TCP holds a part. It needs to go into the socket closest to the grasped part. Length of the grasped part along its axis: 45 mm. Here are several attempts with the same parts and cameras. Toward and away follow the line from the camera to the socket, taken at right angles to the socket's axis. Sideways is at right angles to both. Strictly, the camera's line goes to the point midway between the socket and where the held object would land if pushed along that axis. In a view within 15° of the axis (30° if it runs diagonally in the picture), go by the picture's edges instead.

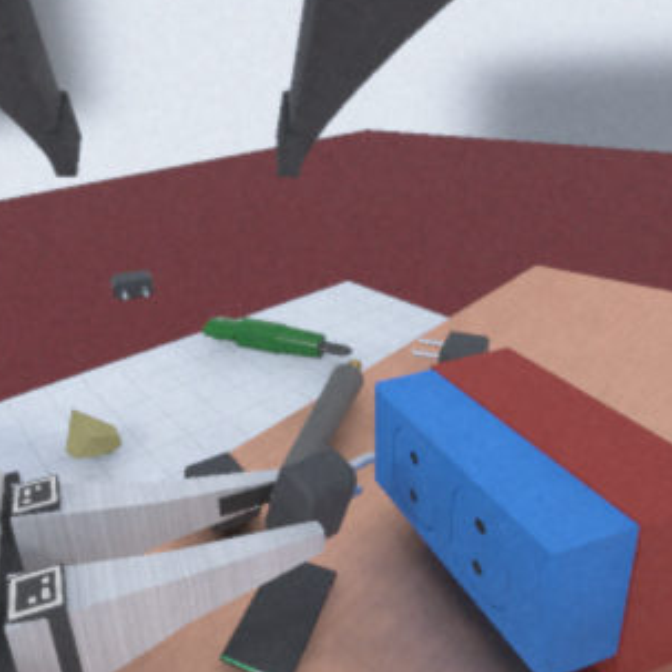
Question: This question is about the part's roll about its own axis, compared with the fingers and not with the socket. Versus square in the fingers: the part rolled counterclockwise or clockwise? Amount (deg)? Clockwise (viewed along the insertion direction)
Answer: clockwise, 14.2°
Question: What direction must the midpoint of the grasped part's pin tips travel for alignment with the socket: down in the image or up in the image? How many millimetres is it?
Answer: down, 6.7 mm
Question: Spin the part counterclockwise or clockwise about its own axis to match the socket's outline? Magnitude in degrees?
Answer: counterclockwise, 15.3°
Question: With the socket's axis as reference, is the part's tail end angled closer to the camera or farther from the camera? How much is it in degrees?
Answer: closer, 18.4°
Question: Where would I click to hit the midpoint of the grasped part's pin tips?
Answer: (366, 472)

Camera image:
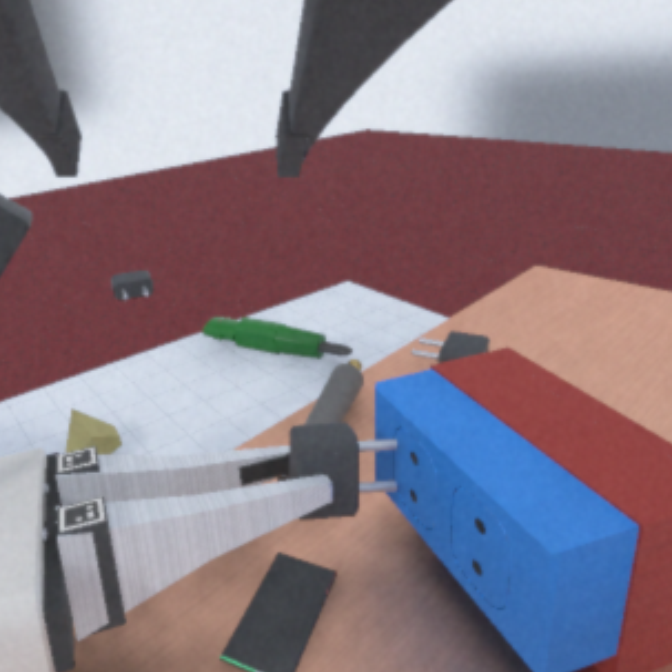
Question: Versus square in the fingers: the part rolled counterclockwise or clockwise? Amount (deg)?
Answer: clockwise, 0.5°
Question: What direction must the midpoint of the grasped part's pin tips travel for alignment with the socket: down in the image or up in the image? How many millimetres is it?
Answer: down, 6.7 mm
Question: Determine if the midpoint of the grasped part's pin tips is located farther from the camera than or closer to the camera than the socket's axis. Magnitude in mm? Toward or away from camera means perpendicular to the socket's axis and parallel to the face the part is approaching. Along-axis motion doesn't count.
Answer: farther, 4.3 mm
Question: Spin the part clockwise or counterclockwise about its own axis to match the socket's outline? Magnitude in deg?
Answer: clockwise, 9.4°
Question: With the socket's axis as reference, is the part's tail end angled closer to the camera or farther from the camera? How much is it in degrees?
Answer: farther, 5.3°
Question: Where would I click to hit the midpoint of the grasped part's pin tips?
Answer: (396, 464)

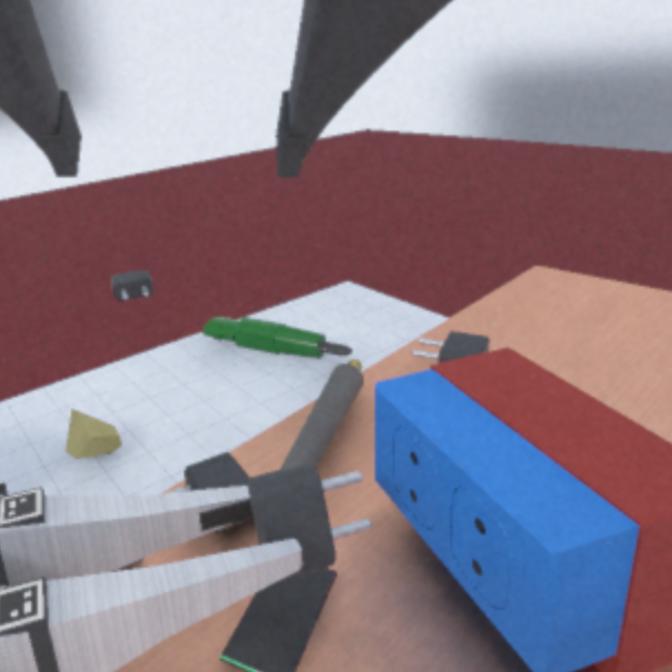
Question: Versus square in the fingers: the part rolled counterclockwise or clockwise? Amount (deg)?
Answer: counterclockwise, 22.6°
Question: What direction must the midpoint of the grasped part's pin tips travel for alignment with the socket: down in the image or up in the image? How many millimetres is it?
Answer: up, 3.0 mm
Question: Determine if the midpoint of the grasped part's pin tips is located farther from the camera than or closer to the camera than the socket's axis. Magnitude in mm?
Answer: closer, 3.8 mm
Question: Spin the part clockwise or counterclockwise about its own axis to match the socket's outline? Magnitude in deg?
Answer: clockwise, 22.6°
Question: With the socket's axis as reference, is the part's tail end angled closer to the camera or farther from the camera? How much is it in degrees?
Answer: farther, 1.0°
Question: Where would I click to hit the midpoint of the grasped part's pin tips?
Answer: (364, 499)

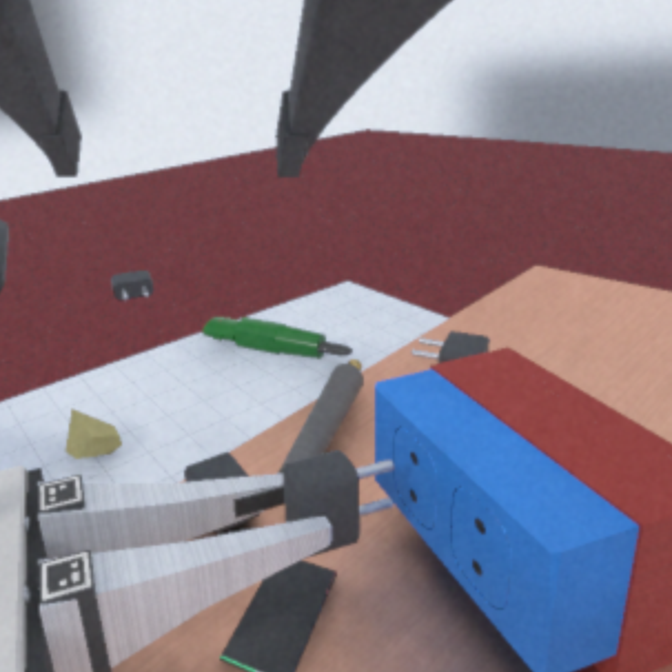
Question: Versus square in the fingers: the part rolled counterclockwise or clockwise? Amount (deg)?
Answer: 0.0°
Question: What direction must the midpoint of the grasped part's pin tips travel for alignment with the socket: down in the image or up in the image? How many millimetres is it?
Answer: 0.0 mm
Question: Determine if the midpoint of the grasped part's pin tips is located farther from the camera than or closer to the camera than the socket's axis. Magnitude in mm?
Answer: 0.0 mm
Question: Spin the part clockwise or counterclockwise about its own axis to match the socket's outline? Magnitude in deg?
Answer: 0.0°
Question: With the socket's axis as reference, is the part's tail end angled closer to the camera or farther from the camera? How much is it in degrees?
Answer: 0.0°
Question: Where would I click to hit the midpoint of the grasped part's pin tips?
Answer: (391, 483)

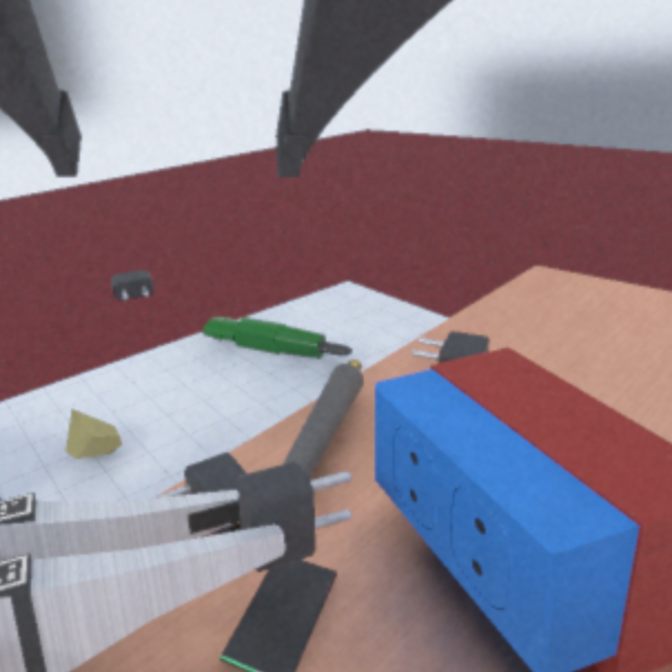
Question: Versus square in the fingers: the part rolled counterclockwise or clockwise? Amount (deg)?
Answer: clockwise, 11.0°
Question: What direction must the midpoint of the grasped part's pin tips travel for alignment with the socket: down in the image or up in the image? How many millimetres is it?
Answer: 0.0 mm
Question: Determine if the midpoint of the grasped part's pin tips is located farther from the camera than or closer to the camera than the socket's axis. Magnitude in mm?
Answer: closer, 0.1 mm
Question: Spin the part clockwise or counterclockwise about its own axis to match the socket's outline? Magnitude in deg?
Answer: 0.0°
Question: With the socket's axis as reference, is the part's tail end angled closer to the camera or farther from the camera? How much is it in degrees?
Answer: 0.0°
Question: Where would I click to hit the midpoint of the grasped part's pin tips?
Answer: (349, 495)
